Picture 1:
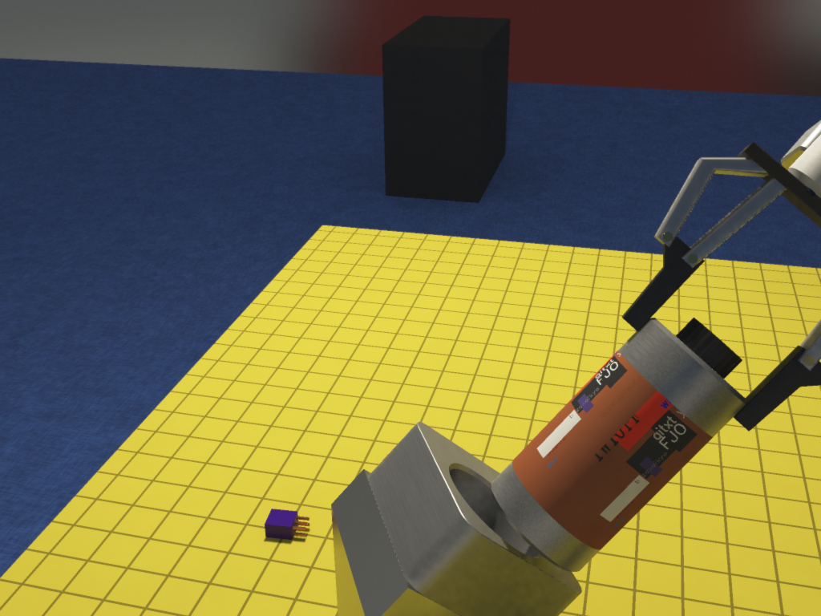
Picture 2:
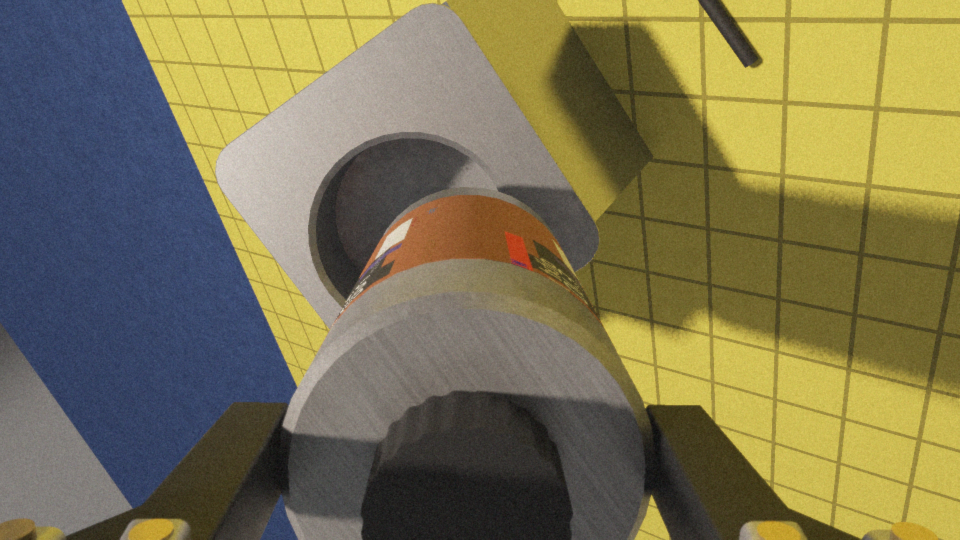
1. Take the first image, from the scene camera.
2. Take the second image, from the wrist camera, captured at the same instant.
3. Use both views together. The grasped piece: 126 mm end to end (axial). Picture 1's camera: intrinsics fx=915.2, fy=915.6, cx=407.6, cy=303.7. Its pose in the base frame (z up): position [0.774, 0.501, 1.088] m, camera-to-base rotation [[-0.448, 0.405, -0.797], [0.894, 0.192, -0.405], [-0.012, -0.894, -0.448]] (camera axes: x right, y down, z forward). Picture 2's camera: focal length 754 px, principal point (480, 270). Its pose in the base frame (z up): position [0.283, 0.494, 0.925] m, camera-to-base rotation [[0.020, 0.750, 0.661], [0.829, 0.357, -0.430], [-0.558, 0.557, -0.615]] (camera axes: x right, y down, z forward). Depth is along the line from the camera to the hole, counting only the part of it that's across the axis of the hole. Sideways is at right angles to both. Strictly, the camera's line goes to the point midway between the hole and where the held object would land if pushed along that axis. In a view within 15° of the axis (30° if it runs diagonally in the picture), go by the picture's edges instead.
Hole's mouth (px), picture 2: (412, 236)
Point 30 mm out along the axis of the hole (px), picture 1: (536, 467)

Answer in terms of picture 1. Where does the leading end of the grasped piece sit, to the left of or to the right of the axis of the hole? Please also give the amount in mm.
Right, 19.0 mm

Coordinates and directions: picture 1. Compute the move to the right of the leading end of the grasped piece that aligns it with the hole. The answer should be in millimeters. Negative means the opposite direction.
-19.0
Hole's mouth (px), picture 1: (496, 509)
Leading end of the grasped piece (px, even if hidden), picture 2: (468, 283)
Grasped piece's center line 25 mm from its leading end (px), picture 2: (468, 307)
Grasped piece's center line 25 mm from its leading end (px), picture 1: (568, 491)

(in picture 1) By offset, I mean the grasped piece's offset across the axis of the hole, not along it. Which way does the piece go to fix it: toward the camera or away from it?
Away from the camera, 9.6 mm.

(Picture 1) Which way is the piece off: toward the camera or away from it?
Toward the camera, 9.6 mm.
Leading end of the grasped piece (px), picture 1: (533, 527)
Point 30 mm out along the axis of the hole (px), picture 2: (403, 259)
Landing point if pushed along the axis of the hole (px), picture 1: (520, 540)

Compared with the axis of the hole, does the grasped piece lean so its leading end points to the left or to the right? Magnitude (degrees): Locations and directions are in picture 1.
0.0°
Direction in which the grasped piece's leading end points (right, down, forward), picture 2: [-0.01, -0.24, 0.97]
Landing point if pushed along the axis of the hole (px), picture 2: (468, 275)

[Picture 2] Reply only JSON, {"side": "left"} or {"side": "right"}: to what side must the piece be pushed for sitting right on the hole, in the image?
{"side": "left"}

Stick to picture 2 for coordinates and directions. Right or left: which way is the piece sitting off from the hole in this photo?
right

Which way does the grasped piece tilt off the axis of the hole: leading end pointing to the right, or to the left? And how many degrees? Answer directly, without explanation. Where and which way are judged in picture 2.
0.0°

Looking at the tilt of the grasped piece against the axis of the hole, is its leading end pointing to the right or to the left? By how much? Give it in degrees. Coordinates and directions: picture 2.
0.0°
